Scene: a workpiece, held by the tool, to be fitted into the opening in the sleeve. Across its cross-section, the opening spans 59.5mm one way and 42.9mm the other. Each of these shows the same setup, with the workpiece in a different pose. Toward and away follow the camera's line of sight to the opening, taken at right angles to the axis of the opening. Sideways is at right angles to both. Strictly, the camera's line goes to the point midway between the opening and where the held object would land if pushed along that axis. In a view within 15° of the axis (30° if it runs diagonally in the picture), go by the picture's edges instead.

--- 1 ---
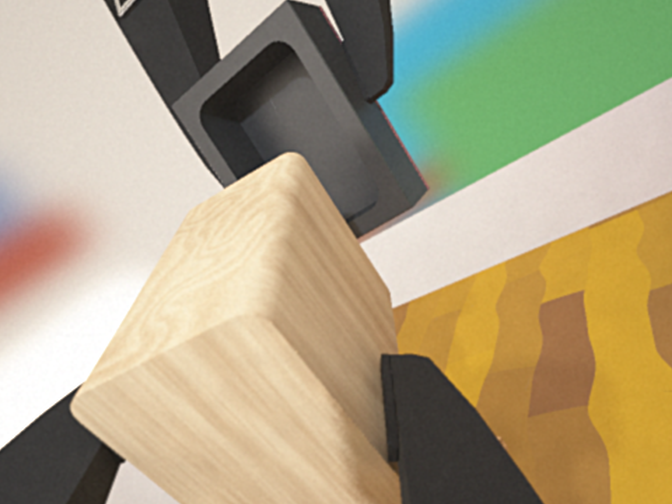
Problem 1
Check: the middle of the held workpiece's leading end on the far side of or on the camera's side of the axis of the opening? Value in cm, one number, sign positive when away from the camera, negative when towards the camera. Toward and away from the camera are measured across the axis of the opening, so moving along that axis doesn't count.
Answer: 0.0
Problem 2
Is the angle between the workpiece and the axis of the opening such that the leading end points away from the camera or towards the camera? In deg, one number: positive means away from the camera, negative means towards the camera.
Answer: 12
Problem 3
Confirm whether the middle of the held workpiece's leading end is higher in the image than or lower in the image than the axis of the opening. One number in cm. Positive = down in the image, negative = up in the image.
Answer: 2.9
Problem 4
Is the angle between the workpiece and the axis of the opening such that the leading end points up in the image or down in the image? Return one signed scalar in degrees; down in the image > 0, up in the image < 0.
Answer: -18
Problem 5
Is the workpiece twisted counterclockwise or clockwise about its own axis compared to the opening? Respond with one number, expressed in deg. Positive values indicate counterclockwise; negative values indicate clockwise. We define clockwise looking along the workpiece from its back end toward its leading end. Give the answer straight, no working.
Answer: -6
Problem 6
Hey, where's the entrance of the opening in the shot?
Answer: (286, 154)
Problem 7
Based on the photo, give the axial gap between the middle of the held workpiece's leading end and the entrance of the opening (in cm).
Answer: 3.0 cm

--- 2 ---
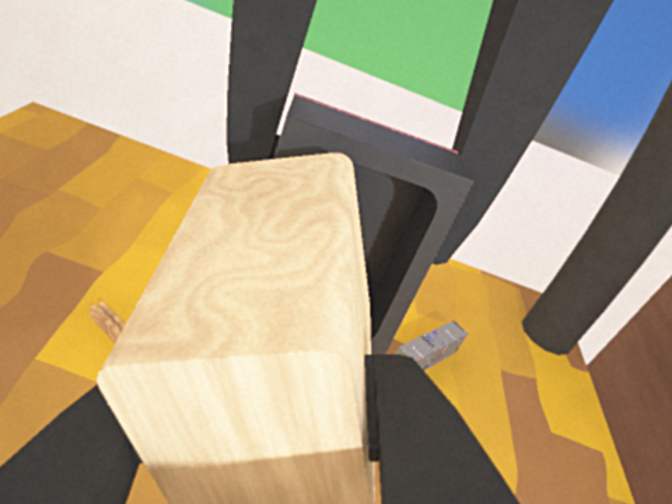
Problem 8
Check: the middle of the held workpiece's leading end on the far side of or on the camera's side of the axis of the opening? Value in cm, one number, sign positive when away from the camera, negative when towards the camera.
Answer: -0.7
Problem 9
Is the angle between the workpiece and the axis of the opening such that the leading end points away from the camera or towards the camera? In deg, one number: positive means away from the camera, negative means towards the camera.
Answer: -5
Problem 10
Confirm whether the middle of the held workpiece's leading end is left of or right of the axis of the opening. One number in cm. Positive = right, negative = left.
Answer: -1.3
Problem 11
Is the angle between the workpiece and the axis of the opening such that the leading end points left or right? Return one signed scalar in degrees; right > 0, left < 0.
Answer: 1
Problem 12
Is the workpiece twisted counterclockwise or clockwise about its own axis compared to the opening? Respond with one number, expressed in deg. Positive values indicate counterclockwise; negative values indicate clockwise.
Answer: 26
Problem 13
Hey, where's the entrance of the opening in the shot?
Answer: (340, 257)
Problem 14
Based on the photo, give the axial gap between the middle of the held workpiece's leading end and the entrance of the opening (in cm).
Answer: 0.9 cm

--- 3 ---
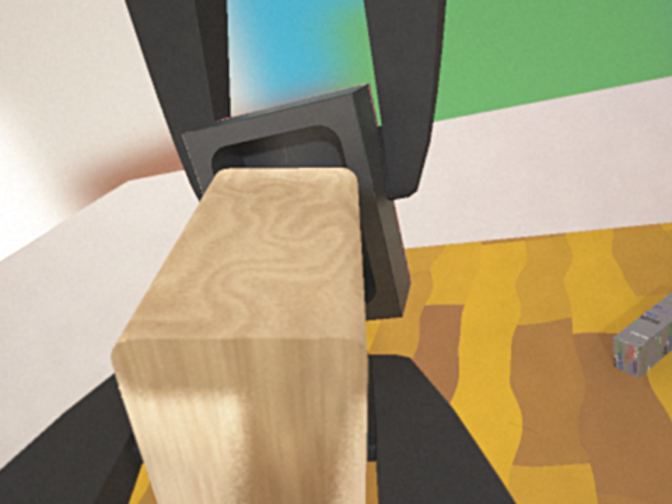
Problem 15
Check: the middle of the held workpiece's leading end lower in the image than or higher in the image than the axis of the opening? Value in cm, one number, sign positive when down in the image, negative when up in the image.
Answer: 0.2
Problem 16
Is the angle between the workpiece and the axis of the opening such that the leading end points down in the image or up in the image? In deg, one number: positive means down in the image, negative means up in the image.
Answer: -6
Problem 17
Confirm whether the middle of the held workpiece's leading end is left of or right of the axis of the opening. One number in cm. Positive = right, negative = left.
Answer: 0.4
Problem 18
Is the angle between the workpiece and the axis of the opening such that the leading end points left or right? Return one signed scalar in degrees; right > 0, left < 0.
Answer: -13
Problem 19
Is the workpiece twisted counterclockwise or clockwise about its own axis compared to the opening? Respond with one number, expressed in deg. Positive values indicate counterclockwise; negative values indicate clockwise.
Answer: -14
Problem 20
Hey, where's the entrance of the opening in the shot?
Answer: (295, 229)
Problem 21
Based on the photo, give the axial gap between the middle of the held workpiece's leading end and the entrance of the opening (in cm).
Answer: 1.8 cm

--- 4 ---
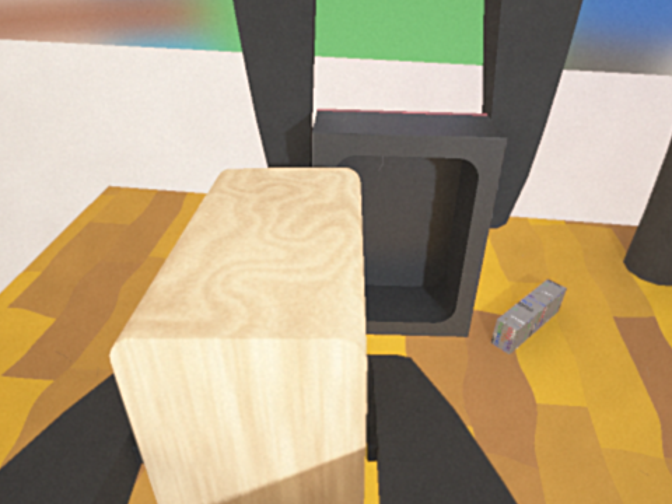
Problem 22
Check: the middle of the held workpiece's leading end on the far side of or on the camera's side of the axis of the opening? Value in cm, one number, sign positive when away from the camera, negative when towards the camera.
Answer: -0.5
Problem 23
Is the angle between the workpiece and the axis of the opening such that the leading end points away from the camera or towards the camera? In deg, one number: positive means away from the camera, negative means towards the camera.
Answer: 0
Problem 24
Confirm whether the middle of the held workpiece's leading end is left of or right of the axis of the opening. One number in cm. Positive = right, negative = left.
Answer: -3.2
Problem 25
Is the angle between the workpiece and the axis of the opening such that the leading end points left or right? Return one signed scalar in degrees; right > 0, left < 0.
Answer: 0
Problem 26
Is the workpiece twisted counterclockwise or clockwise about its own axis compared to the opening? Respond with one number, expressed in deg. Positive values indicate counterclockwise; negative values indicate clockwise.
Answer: 2
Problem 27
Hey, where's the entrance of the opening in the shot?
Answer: (399, 247)
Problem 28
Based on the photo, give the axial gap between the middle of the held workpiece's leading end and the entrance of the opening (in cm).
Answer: 1.6 cm

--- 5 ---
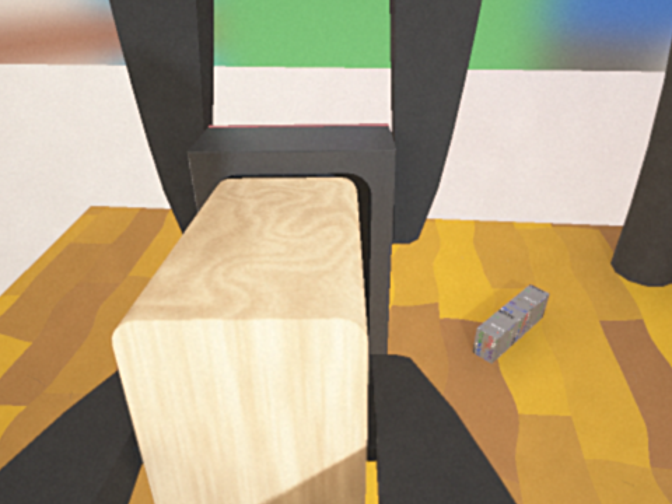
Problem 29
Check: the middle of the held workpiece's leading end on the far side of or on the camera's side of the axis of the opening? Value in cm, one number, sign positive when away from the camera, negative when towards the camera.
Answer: -0.2
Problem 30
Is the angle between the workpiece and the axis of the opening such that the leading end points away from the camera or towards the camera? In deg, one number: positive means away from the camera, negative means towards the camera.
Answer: 3
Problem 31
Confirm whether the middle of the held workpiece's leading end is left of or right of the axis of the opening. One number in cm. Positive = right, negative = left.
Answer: -0.2
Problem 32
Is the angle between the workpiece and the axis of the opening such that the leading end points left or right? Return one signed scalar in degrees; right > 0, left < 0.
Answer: 1
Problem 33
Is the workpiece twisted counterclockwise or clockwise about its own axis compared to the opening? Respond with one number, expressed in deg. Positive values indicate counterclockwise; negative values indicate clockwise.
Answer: 0
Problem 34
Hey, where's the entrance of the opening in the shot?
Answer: (298, 268)
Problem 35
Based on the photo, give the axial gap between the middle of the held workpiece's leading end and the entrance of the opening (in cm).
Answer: 0.4 cm

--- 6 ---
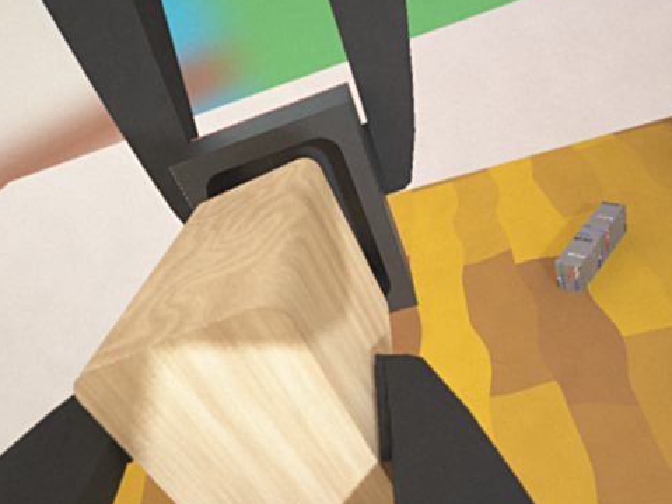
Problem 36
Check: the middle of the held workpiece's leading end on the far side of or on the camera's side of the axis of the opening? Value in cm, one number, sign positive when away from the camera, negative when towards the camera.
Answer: -0.1
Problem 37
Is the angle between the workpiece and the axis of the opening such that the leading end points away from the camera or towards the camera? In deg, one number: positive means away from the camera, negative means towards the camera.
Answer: 2
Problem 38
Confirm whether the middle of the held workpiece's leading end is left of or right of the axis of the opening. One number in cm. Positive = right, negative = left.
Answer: -0.1
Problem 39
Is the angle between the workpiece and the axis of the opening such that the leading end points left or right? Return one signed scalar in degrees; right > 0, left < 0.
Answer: 1
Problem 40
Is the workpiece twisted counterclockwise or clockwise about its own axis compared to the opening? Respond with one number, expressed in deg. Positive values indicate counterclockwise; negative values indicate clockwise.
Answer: 5
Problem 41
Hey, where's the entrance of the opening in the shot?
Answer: (303, 242)
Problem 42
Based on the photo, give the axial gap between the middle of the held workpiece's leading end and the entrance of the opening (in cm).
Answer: 1.5 cm

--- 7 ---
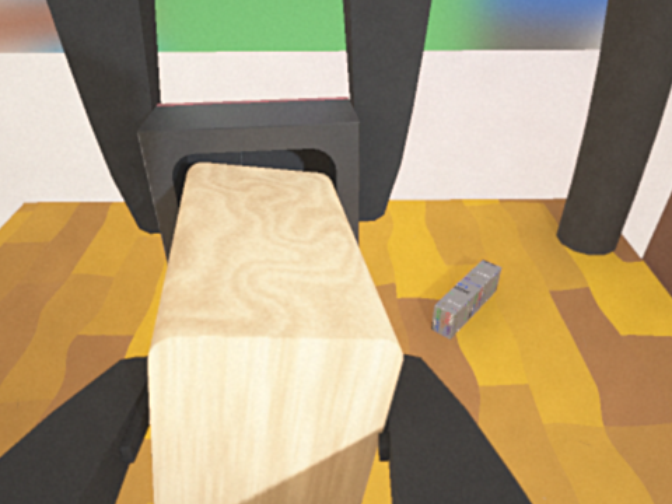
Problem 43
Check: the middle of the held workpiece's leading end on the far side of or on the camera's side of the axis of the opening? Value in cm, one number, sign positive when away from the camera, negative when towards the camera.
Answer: 0.2
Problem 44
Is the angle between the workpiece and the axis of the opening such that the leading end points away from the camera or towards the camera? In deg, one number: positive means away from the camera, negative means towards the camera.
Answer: 1
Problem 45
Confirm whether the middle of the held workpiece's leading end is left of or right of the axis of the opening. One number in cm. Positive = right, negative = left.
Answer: -0.2
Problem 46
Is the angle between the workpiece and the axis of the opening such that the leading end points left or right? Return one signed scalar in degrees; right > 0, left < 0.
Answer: -4
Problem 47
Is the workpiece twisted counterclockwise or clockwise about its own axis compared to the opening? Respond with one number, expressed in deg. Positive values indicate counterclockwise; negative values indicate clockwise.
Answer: -10
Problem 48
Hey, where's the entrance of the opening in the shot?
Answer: (263, 251)
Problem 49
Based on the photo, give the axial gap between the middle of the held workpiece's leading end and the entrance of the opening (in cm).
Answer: 0.2 cm

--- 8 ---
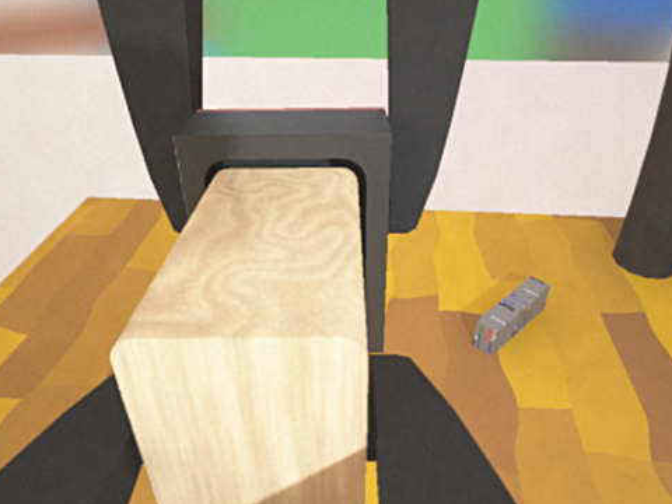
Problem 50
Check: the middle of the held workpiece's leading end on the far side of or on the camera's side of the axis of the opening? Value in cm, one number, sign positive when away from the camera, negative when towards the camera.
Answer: 0.0
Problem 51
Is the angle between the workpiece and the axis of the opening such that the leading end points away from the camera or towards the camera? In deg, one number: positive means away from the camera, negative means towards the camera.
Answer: 0
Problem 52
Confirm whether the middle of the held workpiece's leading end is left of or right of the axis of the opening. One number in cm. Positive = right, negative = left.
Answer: 0.0
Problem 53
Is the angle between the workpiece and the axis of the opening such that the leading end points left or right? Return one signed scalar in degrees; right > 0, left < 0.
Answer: 0
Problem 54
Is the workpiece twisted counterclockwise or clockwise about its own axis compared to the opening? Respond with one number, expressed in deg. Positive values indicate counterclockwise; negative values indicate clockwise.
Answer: 0
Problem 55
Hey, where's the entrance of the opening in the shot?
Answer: (291, 259)
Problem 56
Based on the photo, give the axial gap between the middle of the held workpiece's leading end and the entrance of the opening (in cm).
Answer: 0.0 cm
